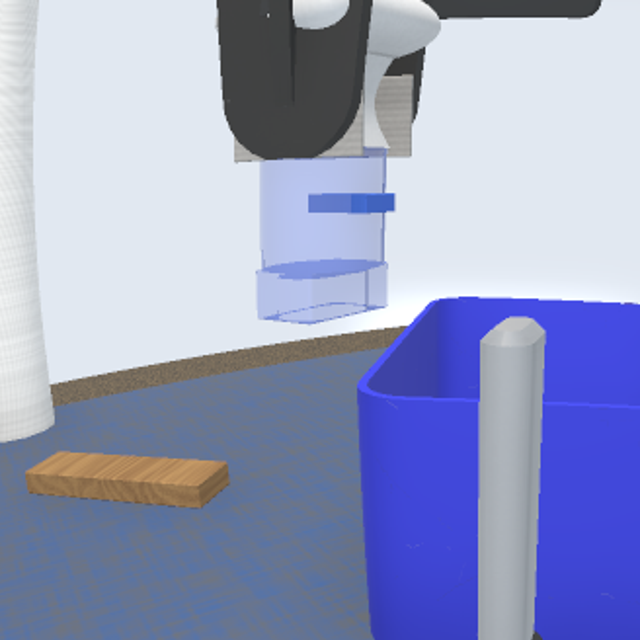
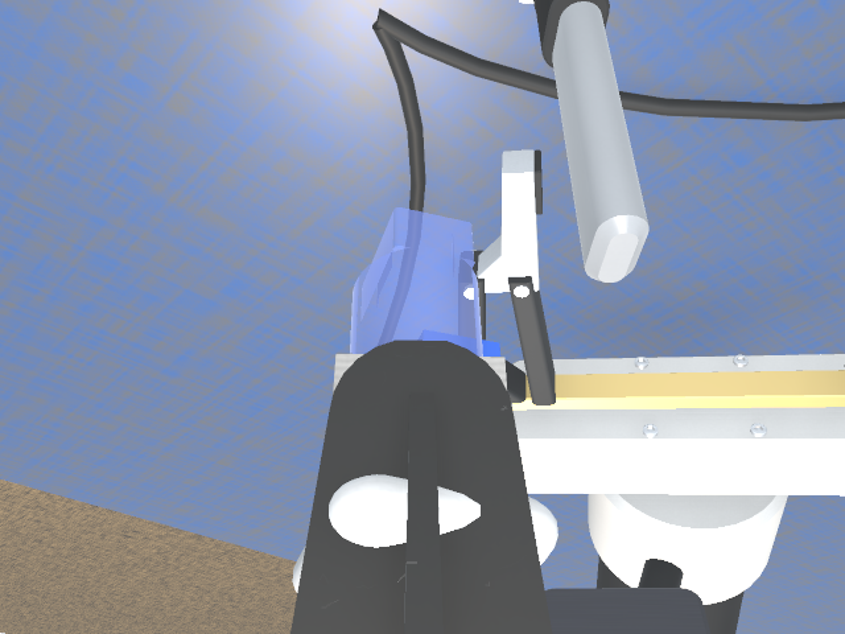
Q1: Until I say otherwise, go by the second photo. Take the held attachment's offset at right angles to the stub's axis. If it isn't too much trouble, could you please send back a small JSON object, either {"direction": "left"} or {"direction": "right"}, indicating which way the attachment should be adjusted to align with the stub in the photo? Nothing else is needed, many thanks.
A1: {"direction": "right"}
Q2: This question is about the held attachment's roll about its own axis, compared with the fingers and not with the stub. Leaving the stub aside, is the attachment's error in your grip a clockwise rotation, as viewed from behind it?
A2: Yes
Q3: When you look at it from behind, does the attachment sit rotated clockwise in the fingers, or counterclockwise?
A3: clockwise
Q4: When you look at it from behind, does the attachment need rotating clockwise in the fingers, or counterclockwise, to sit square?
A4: counterclockwise
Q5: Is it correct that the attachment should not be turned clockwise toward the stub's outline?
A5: Yes
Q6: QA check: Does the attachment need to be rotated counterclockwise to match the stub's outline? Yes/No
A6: Yes
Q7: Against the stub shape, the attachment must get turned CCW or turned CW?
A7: CCW
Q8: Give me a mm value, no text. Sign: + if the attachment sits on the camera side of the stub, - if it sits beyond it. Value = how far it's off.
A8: 6.3
